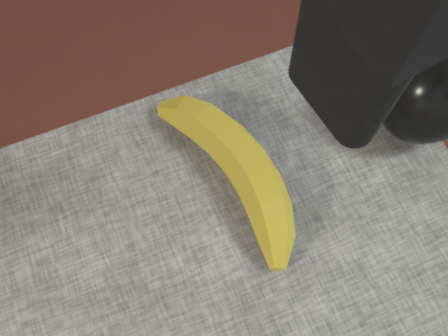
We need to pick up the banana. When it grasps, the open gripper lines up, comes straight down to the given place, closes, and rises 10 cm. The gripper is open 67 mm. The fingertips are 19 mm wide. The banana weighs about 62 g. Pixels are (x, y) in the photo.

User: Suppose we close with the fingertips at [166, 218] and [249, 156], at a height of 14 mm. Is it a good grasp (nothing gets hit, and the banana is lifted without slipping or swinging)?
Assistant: No
